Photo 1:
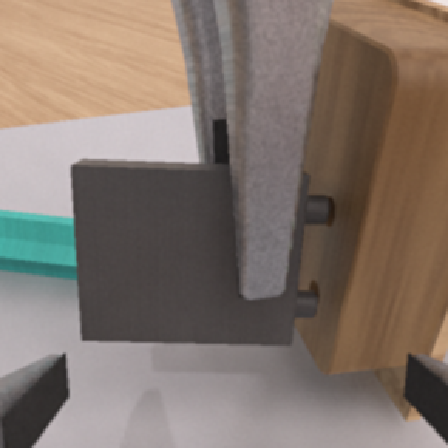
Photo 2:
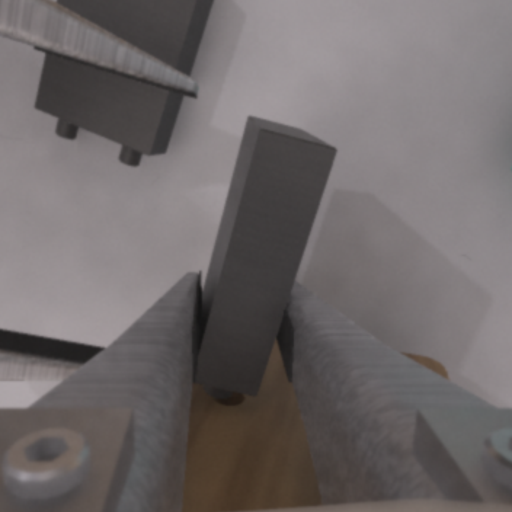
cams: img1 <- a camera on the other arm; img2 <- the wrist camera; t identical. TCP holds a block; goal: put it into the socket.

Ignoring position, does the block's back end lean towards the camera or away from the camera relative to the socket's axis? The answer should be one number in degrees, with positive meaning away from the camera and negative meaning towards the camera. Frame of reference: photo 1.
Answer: 9
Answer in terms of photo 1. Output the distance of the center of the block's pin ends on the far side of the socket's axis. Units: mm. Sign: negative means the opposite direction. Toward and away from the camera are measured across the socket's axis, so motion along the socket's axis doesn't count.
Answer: -6.2
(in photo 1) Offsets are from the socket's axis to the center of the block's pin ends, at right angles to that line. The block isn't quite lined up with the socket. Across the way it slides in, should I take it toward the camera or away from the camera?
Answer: away
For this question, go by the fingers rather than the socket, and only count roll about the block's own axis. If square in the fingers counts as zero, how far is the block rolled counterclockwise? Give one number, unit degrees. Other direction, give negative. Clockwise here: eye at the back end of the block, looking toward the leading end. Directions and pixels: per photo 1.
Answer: -1
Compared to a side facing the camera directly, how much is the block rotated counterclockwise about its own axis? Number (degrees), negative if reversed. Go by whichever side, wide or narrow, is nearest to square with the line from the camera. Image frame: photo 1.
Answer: -15
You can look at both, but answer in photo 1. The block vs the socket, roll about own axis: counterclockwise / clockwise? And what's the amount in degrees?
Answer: Counterclockwise, 15°
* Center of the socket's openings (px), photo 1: [321, 254]
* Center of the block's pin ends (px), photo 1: [320, 259]
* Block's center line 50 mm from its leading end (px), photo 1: [129, 252]
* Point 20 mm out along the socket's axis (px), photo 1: [250, 260]
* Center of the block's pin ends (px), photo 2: [217, 364]
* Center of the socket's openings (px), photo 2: [240, 373]
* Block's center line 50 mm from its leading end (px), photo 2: [269, 181]
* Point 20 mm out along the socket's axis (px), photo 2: [245, 303]
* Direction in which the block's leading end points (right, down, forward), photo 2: [-0.24, 0.91, 0.34]
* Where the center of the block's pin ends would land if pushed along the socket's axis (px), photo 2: [216, 373]
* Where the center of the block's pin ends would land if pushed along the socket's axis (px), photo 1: [330, 258]
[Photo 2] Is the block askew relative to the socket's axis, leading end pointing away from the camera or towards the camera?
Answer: Away
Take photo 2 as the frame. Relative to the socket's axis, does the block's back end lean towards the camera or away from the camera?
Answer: Towards
